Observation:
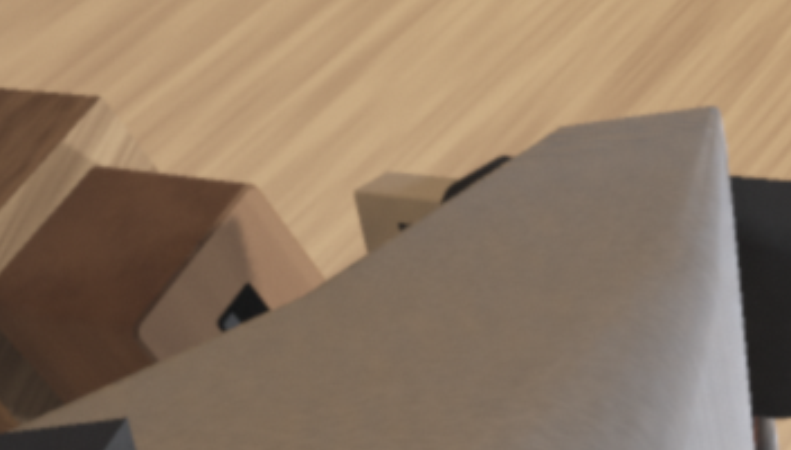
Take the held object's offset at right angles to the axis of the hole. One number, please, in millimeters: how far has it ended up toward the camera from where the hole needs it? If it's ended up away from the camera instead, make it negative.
+4.4 mm
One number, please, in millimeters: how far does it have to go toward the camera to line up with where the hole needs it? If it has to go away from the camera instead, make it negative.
-4.4 mm
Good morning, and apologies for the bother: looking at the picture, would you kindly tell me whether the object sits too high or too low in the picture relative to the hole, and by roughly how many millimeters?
Too high, by 10.1 mm
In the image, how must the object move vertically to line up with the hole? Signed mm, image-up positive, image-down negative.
-10.1 mm
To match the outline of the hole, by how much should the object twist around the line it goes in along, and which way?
Anticlockwise, 24°.
